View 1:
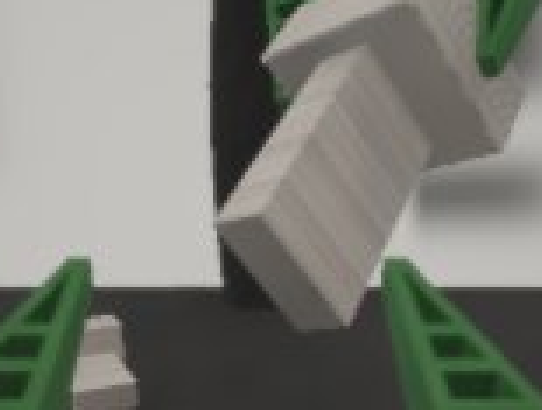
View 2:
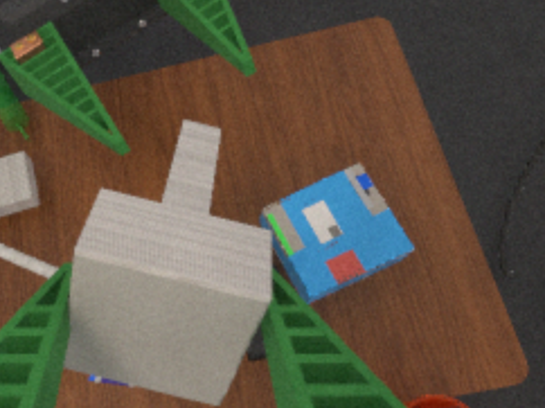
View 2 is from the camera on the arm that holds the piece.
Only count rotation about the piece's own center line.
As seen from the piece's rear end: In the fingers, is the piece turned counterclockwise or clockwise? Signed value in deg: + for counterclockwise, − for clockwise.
-11

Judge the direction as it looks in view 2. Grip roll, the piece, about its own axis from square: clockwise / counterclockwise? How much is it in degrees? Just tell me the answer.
11 degrees clockwise
